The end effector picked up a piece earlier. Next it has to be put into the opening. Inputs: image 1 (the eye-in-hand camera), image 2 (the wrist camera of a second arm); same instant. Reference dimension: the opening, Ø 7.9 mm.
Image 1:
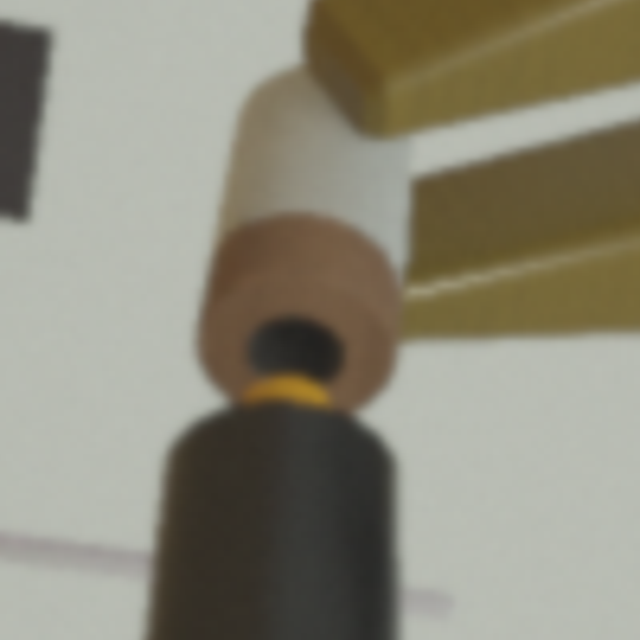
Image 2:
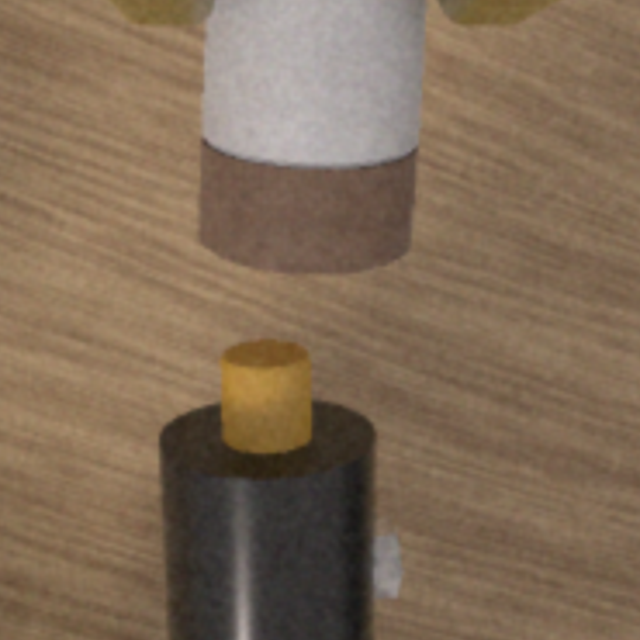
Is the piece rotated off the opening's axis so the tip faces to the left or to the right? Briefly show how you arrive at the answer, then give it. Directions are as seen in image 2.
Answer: Tip at (265, 353)
20 mm back along its center line: (269, 569)
If it were straight, that would be at (252, 564)
The difference has a component of 18.2 px to the right
At about 11.73 px/mm, that's 18.2 / 11.73 = 1.6 mm
Its back end leans asin(1.6 / 20) = 5° that way, so its tip points to the left
So: left
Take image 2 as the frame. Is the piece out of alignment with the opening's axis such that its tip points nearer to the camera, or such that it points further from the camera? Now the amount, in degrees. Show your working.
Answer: Tip at (265, 353)
20 mm back along its center line: (269, 569)
If it were straight, that would be at (252, 564)
The difference has a component of 4.6 px nearer to the camera
At about 5.74 px/mm, that's 4.6 / 5.74 = 0.8 mm
Its back end leans asin(0.8 / 20) = 2° that way, so its tip points further from the camera
So: further, 2 deg
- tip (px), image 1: (285, 408)
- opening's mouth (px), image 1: (295, 353)
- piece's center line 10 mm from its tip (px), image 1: (280, 507)
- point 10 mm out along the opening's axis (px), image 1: (285, 436)
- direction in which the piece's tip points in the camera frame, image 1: [-0.02, -0.71, 0.70]
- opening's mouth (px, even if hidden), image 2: (304, 242)
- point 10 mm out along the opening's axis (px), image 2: (297, 357)
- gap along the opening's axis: 9.7 mm
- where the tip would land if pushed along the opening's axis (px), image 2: (271, 241)
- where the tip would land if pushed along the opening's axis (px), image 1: (296, 329)
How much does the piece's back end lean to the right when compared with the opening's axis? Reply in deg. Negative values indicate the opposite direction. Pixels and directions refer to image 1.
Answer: +3
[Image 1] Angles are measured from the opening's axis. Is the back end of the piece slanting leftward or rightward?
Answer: It slants rightward.
